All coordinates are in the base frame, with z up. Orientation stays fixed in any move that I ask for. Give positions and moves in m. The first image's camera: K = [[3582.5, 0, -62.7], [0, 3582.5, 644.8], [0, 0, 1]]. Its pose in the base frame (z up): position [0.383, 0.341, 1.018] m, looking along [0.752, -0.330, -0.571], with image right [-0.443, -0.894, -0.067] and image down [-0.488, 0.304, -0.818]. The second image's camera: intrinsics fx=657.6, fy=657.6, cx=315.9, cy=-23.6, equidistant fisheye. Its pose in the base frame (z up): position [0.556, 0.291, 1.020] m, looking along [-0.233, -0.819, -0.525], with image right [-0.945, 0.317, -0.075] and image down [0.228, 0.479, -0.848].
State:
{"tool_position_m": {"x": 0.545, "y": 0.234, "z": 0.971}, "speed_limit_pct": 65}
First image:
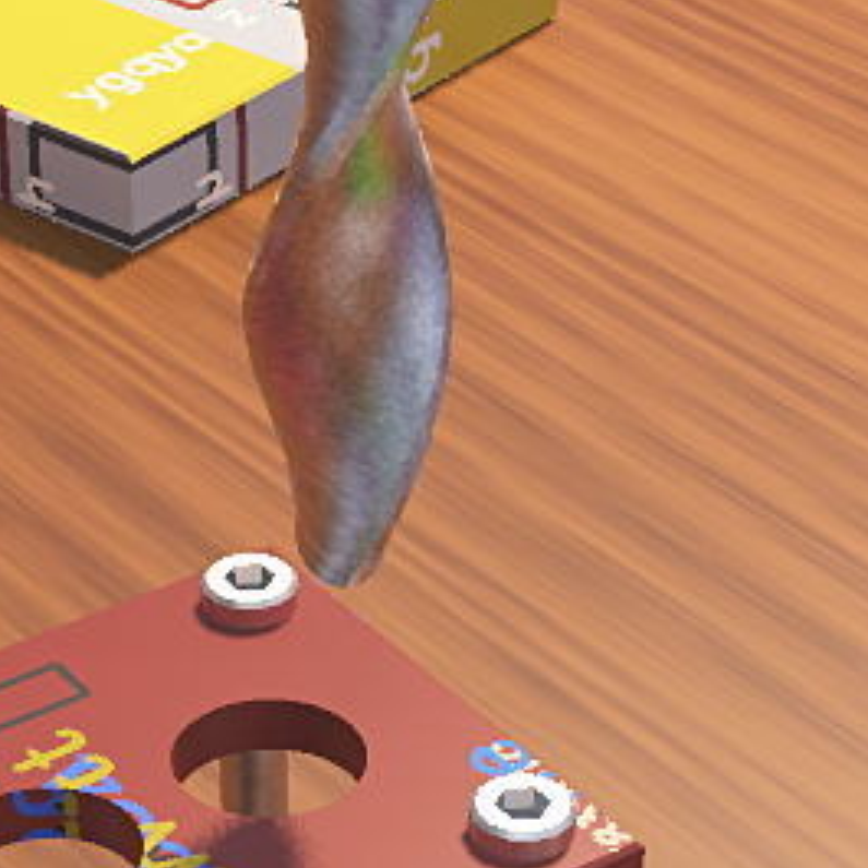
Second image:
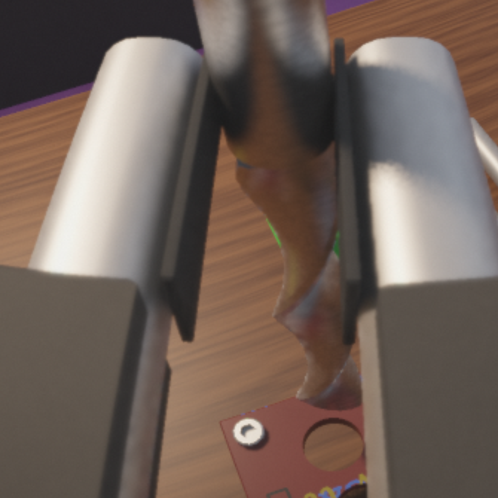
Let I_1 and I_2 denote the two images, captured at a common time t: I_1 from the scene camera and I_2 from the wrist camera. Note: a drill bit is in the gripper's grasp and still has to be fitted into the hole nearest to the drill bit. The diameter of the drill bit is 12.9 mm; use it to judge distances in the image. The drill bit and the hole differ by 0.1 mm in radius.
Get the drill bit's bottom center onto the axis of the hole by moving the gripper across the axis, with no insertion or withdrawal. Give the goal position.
{"x": 0.547, "y": 0.238, "z": 0.971}
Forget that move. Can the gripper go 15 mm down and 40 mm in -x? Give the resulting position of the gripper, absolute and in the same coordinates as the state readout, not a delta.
{"x": 0.505, "y": 0.234, "z": 0.956}
